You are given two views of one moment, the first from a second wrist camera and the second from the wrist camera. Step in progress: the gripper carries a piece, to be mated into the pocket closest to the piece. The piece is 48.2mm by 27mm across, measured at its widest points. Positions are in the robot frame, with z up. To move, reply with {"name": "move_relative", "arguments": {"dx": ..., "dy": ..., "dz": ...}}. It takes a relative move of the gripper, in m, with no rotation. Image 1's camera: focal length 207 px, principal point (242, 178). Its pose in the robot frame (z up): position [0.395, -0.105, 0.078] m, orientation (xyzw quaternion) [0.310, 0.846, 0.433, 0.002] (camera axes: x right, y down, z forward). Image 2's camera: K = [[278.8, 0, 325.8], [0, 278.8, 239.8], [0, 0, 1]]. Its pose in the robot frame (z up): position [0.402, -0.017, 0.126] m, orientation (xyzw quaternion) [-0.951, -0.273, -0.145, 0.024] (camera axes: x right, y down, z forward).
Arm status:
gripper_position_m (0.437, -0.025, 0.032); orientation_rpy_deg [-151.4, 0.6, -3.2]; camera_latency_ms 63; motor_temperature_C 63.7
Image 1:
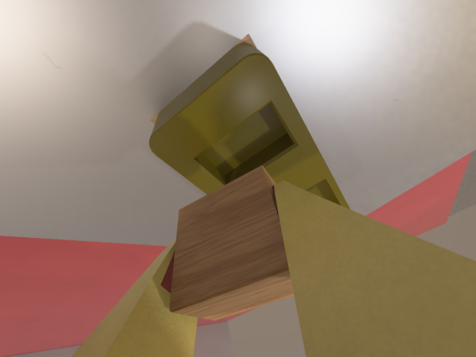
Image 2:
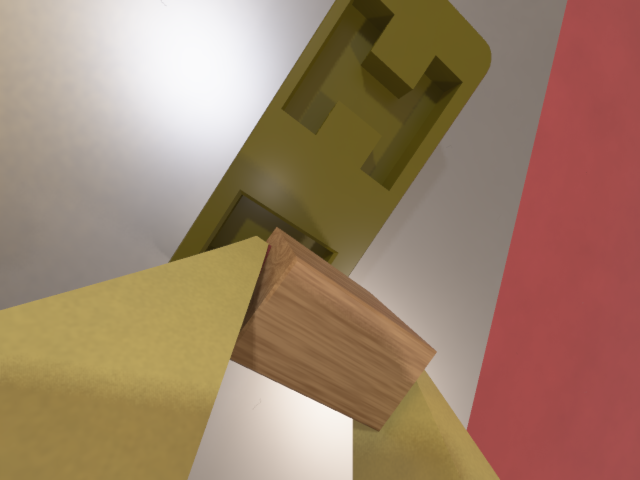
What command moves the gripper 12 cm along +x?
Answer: {"name": "move_relative", "arguments": {"dx": 0.120, "dy": 0.000, "dz": 0.000}}
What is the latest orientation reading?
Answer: [-151.4, 0.6, -3.2]
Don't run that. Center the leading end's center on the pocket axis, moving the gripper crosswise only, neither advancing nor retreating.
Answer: {"name": "move_relative", "arguments": {"dx": -0.015, "dy": -0.001, "dz": 0.000}}
